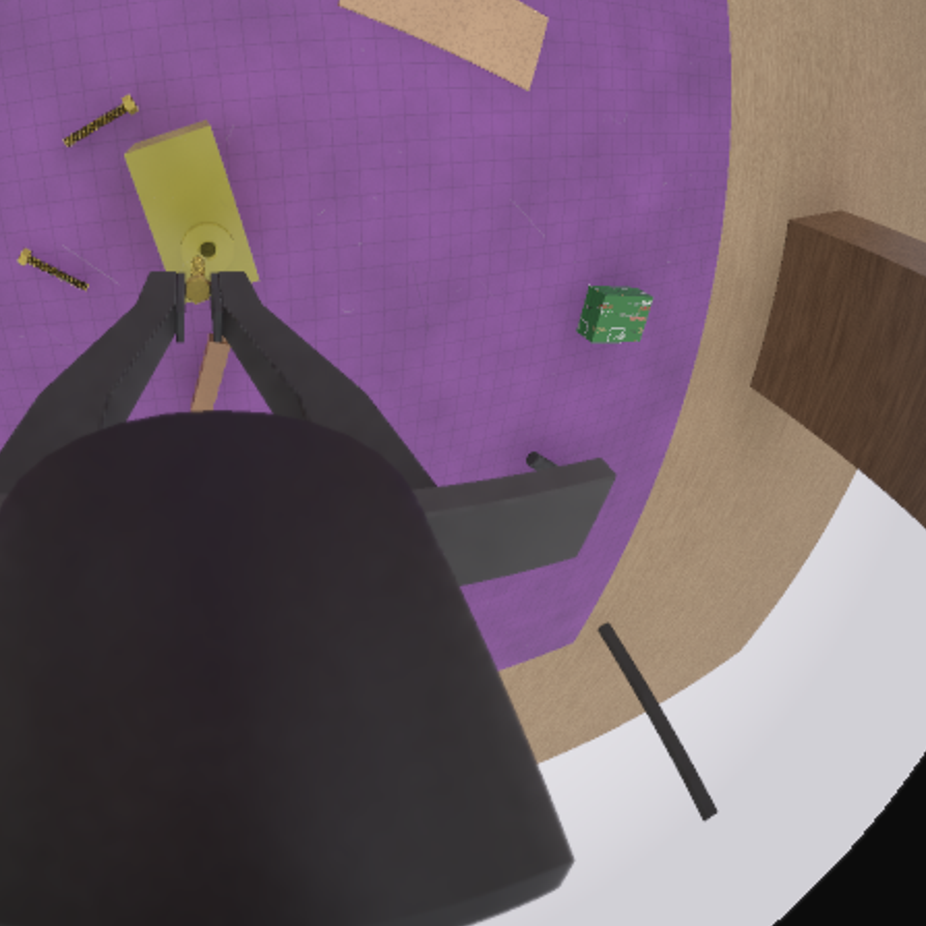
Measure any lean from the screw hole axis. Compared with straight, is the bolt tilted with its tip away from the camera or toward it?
It's tilted with its tip away from the camera.
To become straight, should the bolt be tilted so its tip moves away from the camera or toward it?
It should be tilted so its tip moves toward the camera.
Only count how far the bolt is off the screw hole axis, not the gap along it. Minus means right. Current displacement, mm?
4 mm
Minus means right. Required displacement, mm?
-4 mm
